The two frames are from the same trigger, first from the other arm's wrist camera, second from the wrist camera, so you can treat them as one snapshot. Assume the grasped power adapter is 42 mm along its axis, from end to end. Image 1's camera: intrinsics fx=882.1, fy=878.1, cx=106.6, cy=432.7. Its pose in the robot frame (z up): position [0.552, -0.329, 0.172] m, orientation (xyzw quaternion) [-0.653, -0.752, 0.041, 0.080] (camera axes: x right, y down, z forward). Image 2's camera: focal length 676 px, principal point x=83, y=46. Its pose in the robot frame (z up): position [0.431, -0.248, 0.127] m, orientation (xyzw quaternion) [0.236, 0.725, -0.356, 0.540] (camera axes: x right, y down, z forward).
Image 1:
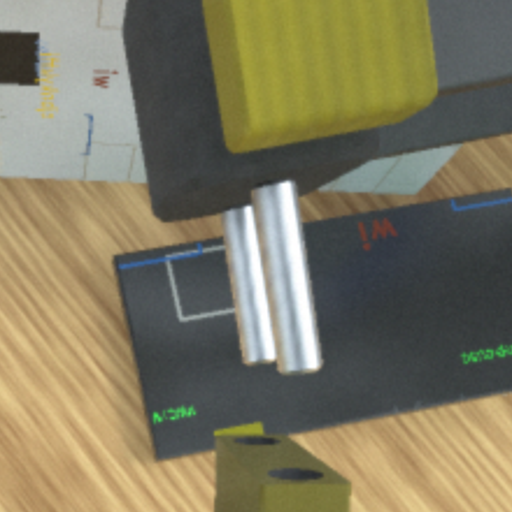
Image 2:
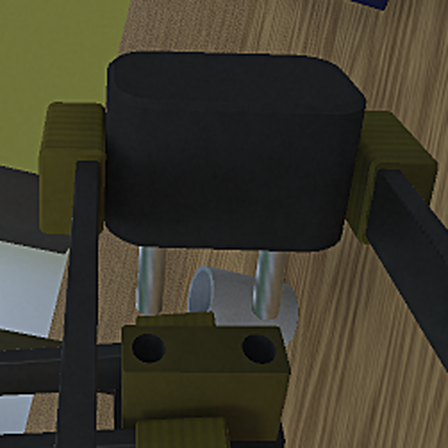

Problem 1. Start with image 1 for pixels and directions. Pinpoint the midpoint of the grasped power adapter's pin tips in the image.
x=279, y=367
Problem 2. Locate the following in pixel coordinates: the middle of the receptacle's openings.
x=274, y=455
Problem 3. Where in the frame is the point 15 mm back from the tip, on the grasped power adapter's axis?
x=258, y=231
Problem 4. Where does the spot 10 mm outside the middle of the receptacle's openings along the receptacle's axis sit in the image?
x=276, y=368
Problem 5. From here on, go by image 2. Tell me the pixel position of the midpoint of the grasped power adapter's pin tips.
x=206, y=310
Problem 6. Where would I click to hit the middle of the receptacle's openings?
x=203, y=348
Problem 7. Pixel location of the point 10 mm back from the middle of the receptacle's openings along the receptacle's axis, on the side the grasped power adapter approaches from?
x=207, y=310
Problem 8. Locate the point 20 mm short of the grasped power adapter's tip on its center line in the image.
x=217, y=207
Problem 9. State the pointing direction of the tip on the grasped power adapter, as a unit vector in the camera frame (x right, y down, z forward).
[-0.02, 0.94, 0.35]
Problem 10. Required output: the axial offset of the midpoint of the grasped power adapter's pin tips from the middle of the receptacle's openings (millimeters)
10
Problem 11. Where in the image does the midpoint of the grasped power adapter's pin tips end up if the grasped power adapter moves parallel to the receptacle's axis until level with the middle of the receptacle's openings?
x=202, y=349
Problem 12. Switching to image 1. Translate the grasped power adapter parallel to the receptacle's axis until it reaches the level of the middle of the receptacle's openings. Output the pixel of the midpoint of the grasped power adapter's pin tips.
x=277, y=456
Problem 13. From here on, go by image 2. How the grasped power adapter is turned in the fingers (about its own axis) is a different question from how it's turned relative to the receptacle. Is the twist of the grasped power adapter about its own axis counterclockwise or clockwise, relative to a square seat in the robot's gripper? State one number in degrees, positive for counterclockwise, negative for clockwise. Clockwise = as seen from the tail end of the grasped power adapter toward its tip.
0
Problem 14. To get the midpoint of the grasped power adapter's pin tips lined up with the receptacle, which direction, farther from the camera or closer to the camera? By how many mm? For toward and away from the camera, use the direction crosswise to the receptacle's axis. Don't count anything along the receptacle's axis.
0 mm
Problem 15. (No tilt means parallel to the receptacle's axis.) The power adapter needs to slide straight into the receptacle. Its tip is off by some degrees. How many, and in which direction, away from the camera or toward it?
10 degrees, toward the camera.
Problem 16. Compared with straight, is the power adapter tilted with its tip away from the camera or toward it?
It's tilted with its tip toward the camera.
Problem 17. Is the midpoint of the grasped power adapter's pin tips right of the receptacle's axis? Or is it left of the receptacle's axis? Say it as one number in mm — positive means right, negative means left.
0
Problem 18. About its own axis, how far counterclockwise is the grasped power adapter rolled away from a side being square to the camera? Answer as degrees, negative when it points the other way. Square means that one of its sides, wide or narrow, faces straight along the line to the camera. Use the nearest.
+12
